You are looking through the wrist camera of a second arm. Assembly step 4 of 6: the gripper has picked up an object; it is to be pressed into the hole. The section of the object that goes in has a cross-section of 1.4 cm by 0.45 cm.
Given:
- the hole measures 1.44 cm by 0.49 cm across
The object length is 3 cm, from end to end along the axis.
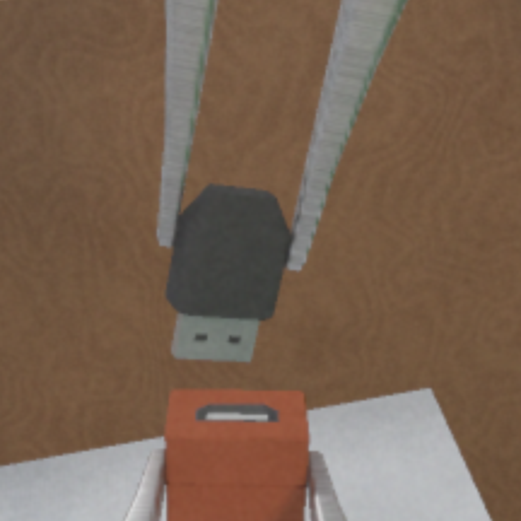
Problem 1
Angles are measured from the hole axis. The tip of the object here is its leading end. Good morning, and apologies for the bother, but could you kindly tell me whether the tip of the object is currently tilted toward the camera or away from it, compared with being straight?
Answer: Toward

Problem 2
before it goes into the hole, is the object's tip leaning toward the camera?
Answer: yes

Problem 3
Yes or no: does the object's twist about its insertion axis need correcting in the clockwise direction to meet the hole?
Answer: Yes

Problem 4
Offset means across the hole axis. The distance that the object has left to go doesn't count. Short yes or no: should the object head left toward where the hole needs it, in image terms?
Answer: No

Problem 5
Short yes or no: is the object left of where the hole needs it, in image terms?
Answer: Yes

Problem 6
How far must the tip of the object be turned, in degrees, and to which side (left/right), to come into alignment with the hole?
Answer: 10.5 degrees, right

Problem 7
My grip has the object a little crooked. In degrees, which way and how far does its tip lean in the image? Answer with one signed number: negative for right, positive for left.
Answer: 10.5°

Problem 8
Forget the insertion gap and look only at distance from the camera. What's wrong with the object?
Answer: Too close to the camera.

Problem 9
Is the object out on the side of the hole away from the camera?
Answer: No

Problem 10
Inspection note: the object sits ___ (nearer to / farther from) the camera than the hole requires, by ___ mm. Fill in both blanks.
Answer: Nearer to, 2.2 mm
